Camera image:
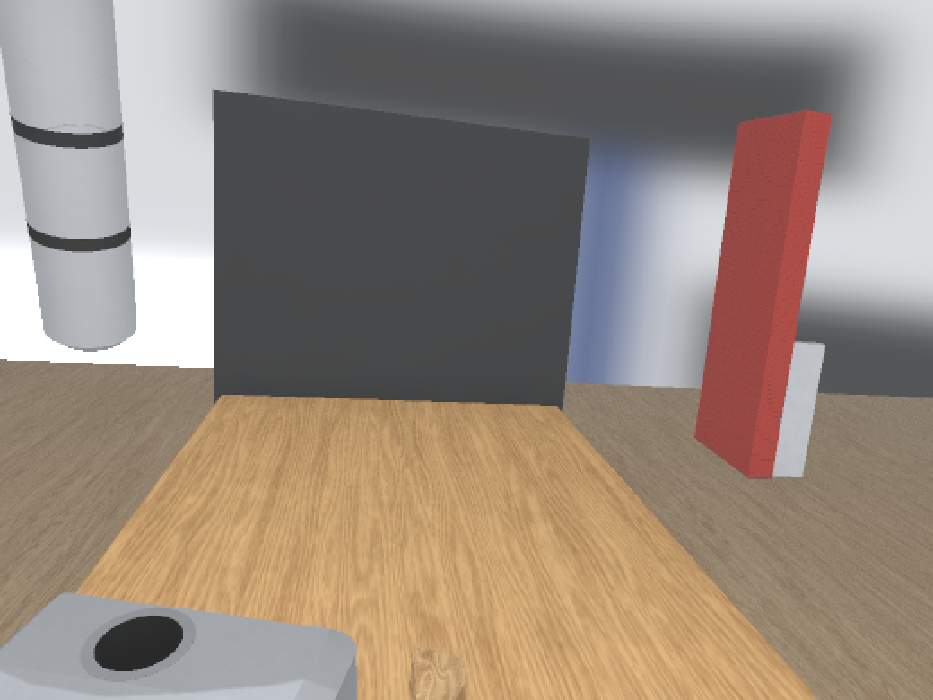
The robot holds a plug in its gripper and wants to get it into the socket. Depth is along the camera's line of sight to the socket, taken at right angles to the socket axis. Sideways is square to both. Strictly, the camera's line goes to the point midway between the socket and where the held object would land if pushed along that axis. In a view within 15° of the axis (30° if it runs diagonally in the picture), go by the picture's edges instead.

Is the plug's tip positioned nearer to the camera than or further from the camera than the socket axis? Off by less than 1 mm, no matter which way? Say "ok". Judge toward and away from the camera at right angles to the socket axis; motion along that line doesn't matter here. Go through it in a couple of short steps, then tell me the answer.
Leading end at (92, 336), socket at (139, 642)
Gap along the axis ≈ 27.3 mm
Pushed straight in, it lands at (136, 607)
Its miss has a component of 35.3 px further from the camera
Scale that way ≈ 6.95 px/mm
Offset = 35.3 / 6.95 = 5.1 mm
Final answer: Further
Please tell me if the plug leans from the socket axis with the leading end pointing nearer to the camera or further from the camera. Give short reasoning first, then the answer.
If it were straight, the plug would be seen about 70° from end-on
It's seen about 58° from end-on
Its back end leans 70 - 58 = 12° nearer to the camera, so its leading end points further from the camera
Final answer: Further
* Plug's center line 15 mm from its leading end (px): (72, 153)
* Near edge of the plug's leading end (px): (95, 351)
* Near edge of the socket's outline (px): (143, 668)
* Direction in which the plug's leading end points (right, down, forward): [-0.23, 0.82, 0.53]
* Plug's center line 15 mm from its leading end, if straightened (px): (61, 141)
